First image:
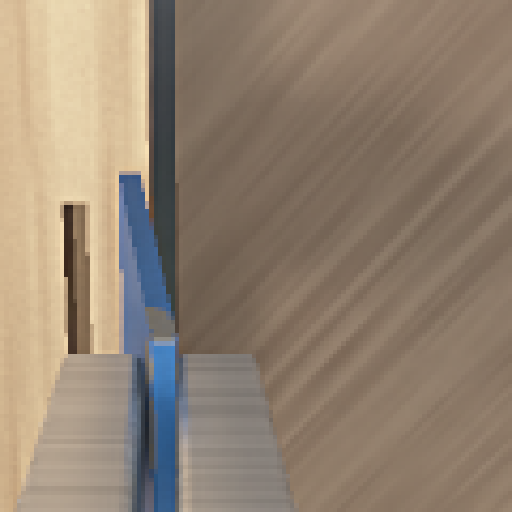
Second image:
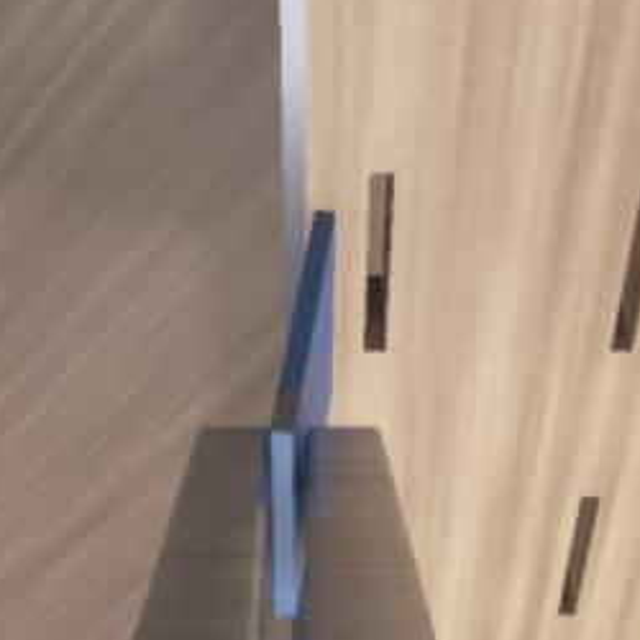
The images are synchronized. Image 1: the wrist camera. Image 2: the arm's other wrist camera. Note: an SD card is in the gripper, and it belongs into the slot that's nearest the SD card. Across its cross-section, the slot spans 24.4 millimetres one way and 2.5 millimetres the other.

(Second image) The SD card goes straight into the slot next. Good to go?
Not yet. Tilt the SD card's tail end 7 deg to the right and 4 deg away from the viewer, pivoting on its leading end. Shift the SD card 0.57 cm to the right and 0.39 cm toward the viewer. Then guide it straight in.
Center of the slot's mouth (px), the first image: (78, 311)
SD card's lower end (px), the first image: (130, 279)
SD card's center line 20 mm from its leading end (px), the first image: (150, 385)
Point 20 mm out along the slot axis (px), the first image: (64, 409)
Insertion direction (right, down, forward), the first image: [0.00, -0.43, 0.90]
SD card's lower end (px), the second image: (324, 303)
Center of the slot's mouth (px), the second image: (378, 267)
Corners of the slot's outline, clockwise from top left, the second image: (369, 172), (394, 172), (386, 352), (363, 352)
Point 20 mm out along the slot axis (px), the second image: (385, 408)
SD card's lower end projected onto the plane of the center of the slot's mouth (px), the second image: (324, 297)
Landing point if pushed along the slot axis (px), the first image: (131, 275)
